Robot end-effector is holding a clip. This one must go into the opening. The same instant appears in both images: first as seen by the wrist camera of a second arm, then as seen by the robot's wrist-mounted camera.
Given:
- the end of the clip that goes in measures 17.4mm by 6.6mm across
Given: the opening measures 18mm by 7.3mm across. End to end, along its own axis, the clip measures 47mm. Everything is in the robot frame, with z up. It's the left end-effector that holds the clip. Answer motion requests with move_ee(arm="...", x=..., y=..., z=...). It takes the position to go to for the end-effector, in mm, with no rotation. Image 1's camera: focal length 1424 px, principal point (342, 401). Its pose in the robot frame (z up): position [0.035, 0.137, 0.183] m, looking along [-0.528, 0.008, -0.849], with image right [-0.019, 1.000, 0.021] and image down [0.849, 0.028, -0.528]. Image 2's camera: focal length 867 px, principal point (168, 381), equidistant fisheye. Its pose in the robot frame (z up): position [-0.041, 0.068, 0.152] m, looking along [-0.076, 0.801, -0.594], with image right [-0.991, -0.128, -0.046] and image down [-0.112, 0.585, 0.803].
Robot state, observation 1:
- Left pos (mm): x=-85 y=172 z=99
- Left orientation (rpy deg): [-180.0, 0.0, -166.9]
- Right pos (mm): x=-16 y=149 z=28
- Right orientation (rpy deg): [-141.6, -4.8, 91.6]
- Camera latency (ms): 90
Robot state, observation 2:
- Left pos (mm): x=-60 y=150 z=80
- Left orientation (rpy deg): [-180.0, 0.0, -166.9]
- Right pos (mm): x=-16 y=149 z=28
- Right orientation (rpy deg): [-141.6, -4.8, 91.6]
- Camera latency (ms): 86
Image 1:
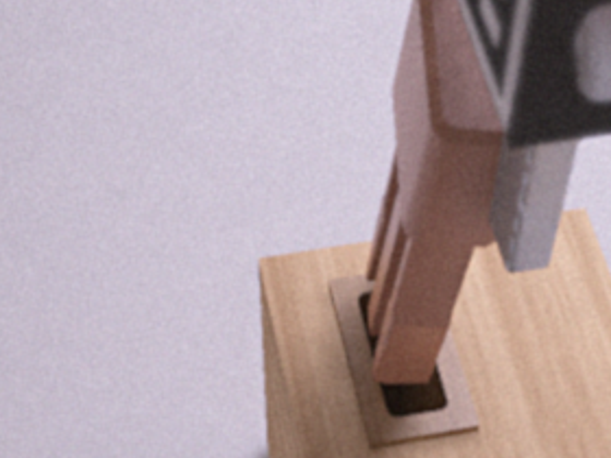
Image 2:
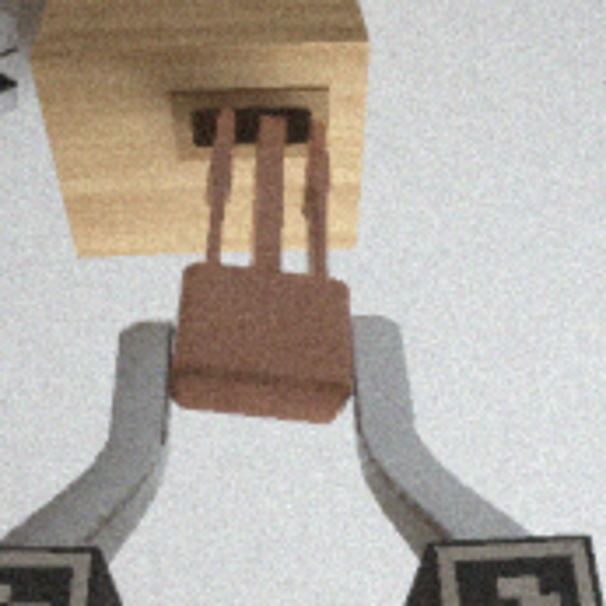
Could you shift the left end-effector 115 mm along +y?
move_ee(arm="left", x=-60, y=265, z=80)
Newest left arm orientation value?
[-180.0, 0.0, -166.9]
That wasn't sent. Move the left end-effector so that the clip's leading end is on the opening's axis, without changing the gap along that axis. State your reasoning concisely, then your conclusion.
Now at x=-60 y=150 z=80
Move by x=3 y=1 z=0
x: -60 + 3 = -57
y: 150 + 1 = 151
z: 80 + 0 = 80
Final answer: move_ee(arm="left", x=-57, y=151, z=80)
